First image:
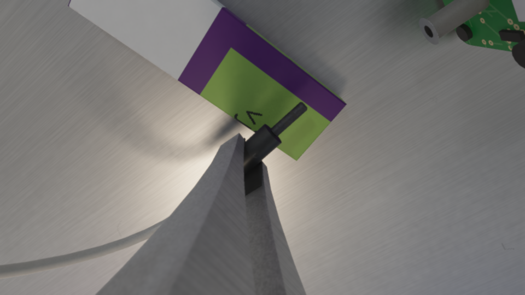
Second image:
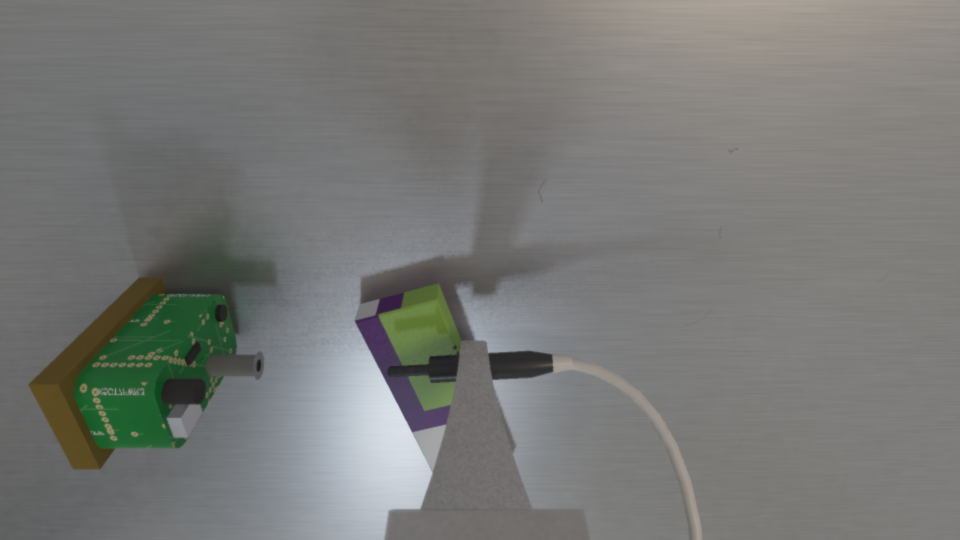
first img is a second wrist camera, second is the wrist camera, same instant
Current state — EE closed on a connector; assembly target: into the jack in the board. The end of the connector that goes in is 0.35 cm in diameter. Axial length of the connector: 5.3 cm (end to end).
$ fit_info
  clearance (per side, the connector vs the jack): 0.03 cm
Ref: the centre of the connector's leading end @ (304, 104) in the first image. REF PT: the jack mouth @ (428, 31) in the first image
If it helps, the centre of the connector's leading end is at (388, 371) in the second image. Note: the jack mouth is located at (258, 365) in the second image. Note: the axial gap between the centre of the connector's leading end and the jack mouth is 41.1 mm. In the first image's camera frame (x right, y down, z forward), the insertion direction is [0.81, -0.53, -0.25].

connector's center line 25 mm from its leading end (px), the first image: (249, 154)
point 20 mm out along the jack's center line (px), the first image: (367, 72)
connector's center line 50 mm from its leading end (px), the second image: (543, 363)
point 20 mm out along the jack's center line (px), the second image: (321, 365)
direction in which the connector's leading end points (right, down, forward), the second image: [-0.99, 0.07, 0.10]
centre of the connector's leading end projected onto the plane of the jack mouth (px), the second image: (260, 371)
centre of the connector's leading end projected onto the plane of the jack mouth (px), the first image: (425, 24)
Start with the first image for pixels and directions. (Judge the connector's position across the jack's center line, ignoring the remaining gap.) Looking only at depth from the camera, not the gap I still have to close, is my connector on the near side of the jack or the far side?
It's on the near side.
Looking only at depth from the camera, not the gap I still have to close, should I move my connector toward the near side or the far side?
Toward the far side.
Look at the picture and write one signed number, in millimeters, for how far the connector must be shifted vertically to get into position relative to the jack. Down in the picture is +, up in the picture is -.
+2 mm
